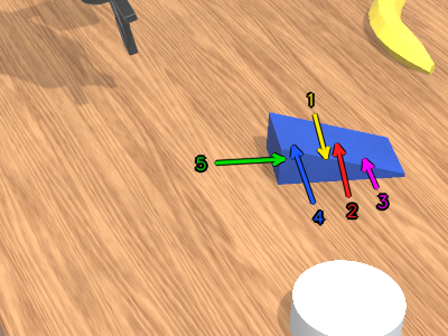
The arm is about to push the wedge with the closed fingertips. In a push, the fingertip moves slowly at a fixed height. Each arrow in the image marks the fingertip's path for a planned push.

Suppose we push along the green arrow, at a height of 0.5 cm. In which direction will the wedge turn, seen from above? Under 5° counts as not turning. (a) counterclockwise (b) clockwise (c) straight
c
